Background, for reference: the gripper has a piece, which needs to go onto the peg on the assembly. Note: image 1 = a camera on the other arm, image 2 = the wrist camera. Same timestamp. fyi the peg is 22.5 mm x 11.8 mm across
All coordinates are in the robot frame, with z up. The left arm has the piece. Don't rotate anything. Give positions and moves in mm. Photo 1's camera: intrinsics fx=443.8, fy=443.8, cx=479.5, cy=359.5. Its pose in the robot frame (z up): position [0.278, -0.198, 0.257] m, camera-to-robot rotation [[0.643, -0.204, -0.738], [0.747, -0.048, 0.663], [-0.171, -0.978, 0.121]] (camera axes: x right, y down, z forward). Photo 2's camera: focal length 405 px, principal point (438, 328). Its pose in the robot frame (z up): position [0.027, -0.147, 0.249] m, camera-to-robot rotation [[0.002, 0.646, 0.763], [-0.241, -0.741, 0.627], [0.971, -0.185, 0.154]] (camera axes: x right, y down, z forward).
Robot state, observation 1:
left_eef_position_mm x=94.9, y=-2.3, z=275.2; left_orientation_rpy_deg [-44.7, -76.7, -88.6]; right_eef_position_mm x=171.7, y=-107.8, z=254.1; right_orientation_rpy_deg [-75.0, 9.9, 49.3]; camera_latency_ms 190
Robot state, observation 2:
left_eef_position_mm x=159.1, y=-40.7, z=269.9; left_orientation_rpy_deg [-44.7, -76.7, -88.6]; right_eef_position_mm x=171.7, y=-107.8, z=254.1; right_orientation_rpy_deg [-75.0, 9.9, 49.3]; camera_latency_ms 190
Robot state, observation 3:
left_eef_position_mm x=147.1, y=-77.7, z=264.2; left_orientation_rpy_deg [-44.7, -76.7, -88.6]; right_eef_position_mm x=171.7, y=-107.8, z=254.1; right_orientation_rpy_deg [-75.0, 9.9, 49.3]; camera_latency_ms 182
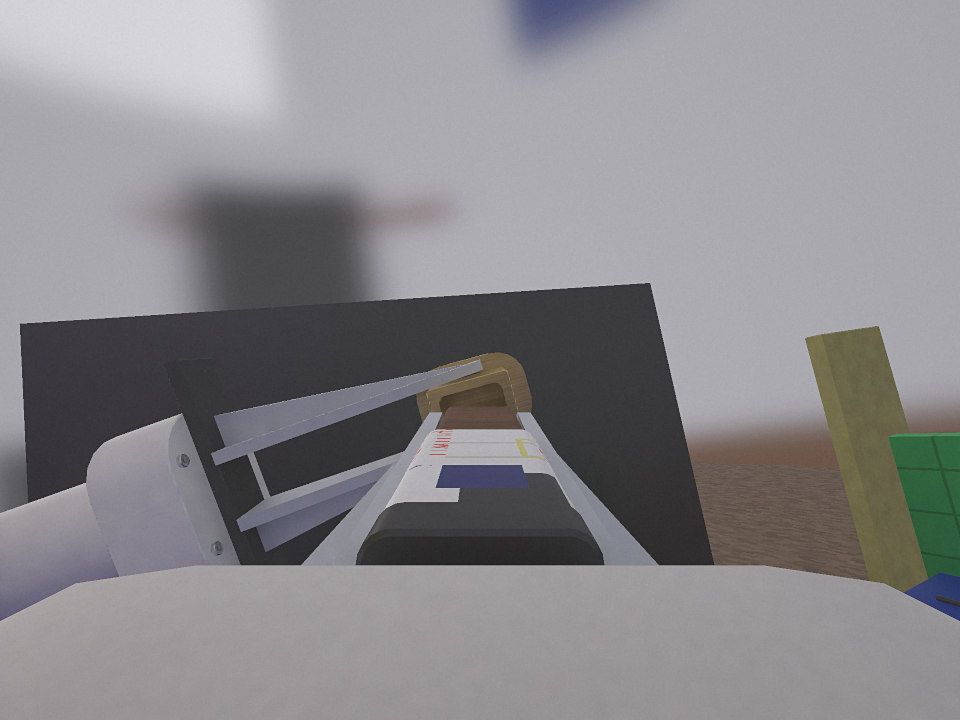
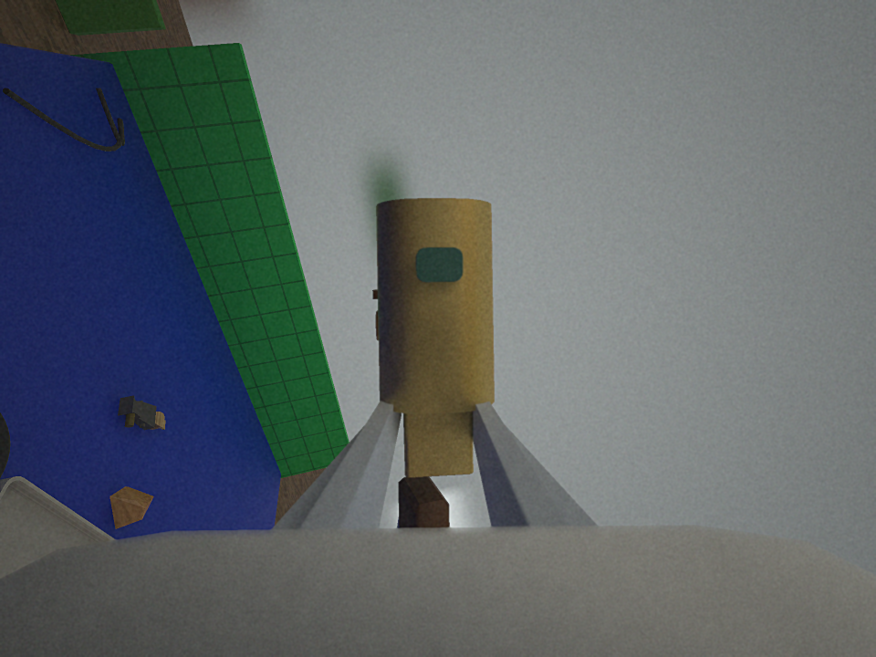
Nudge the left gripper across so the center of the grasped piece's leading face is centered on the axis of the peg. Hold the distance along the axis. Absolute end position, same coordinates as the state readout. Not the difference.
x=147.7, y=-76.0, z=260.0
